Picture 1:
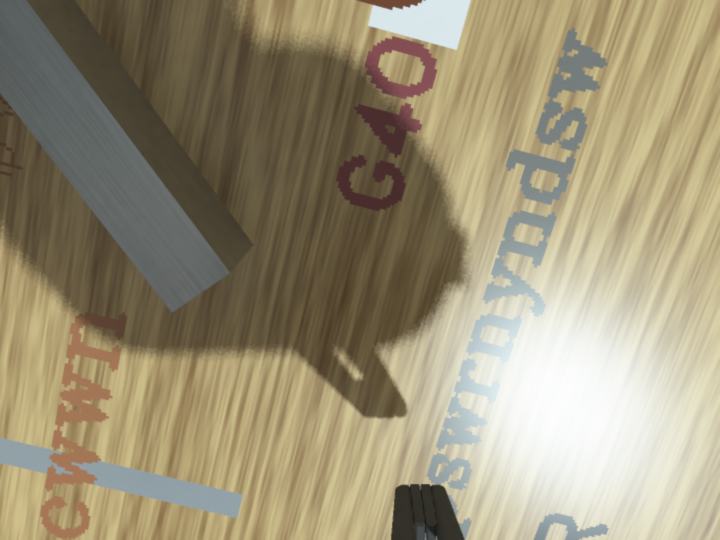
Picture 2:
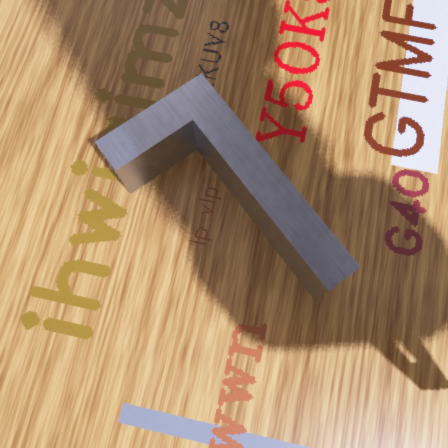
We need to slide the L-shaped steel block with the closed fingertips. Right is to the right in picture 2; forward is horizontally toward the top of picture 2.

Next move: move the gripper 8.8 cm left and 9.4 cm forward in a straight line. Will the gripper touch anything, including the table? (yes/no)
yes
